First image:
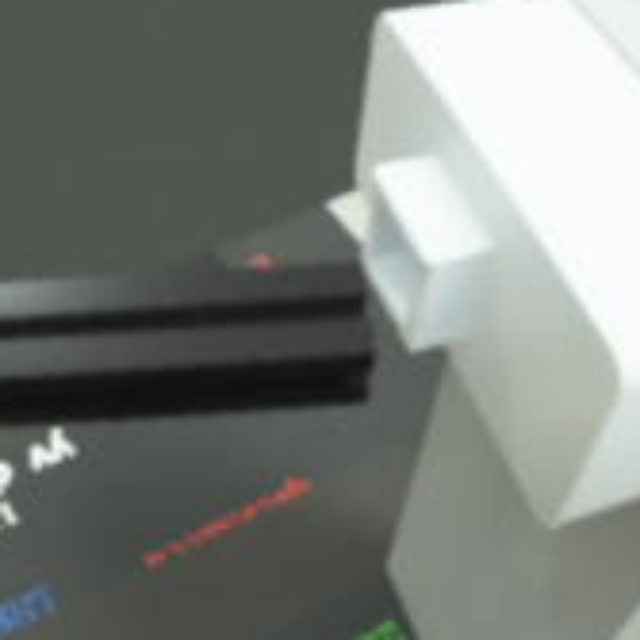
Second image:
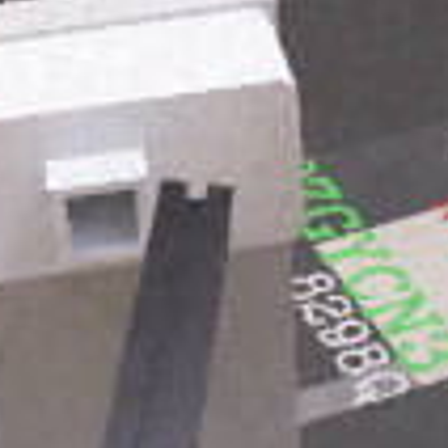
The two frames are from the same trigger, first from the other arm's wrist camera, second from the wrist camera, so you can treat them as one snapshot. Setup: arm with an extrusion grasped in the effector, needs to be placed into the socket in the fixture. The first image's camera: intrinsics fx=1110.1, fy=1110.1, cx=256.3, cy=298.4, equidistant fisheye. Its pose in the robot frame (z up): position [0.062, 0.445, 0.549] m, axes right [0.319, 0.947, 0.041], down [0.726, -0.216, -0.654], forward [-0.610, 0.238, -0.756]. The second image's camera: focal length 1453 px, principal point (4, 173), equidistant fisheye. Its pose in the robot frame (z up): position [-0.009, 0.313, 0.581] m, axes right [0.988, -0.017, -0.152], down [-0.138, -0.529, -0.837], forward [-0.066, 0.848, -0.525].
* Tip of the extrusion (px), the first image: (364, 333)
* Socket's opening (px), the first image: (391, 260)
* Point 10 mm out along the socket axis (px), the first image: (305, 280)
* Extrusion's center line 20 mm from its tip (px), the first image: (154, 347)
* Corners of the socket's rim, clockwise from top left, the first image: (378, 194), (418, 262), (403, 326), (367, 259)
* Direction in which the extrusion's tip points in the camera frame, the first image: [1.00, -0.06, 0.05]
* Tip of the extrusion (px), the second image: (196, 211)
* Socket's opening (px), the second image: (103, 223)
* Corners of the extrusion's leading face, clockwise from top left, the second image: (161, 178), (234, 186), (229, 243), (159, 236)
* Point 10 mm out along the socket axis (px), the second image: (108, 263)
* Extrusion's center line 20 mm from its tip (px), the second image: (178, 306)
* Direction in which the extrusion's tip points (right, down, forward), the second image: [0.21, -0.58, 0.78]
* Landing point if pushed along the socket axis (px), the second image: (187, 176)
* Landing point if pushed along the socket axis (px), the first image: (451, 312)

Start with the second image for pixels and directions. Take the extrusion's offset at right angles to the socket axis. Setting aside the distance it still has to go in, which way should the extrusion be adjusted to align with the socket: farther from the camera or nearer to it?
Farther

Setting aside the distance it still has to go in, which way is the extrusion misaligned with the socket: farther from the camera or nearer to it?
Nearer

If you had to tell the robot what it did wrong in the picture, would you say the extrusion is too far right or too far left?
I'd say it's too far right.

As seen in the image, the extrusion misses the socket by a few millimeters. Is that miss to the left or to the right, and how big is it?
To the right, 13.3 mm

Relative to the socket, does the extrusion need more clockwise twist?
No.

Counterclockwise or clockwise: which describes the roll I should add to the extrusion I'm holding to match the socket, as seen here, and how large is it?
Counterclockwise, 7°.

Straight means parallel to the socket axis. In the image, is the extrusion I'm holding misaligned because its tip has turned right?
Yes

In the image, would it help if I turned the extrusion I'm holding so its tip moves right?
No

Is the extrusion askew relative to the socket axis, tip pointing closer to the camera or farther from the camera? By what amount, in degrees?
2 degrees closer

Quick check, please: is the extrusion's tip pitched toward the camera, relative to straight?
Yes

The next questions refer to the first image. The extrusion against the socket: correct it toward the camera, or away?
away
